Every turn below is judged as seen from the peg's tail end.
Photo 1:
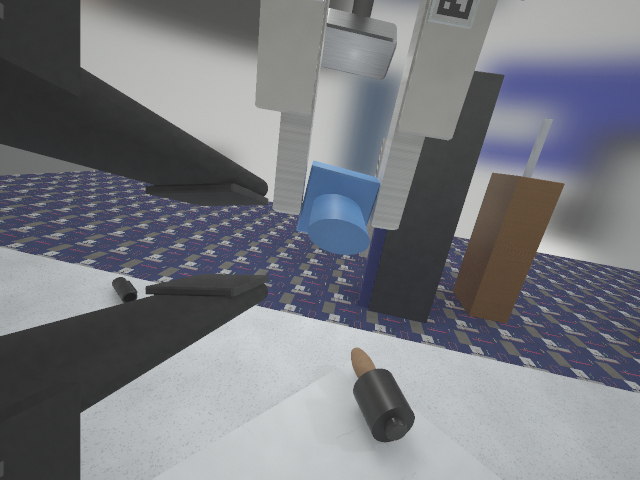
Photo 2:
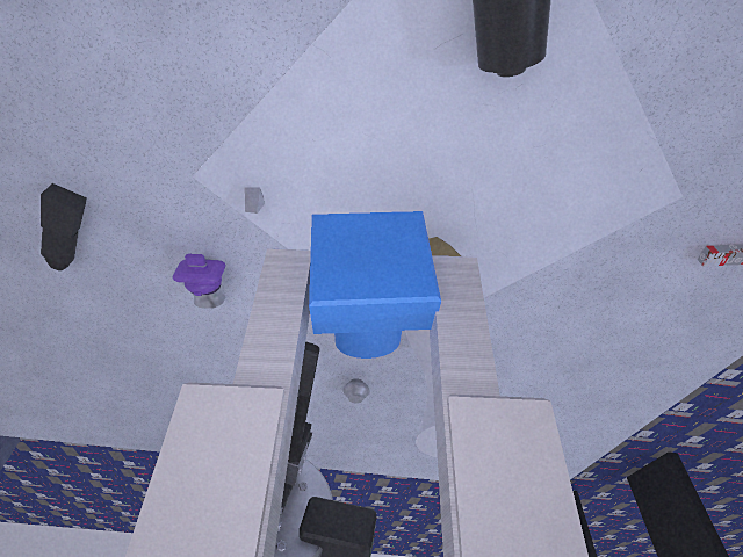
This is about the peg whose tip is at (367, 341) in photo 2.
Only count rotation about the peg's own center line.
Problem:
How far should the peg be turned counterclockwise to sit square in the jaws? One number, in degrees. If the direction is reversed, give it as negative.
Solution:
-6
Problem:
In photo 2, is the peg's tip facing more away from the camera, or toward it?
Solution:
away
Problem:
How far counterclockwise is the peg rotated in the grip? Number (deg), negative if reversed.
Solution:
6
